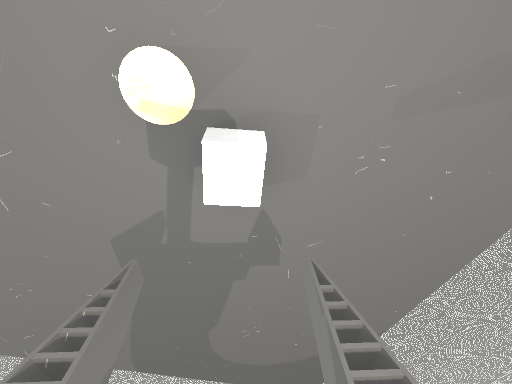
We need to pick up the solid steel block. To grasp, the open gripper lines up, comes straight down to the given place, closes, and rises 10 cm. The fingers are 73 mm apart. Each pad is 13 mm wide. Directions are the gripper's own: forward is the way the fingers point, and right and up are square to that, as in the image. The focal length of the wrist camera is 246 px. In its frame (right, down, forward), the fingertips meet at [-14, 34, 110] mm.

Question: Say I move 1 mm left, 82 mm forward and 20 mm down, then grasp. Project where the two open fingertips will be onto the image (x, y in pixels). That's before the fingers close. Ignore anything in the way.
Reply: [184, 202] and [279, 201]

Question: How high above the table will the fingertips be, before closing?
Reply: 19 mm

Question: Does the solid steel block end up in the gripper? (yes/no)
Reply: yes

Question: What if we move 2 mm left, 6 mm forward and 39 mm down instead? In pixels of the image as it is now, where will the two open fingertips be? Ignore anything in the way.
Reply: [158, 308] and [290, 305]

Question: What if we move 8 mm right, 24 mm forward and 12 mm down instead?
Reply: [175, 249] and [306, 247]

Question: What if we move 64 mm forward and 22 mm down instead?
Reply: [180, 219] and [282, 218]
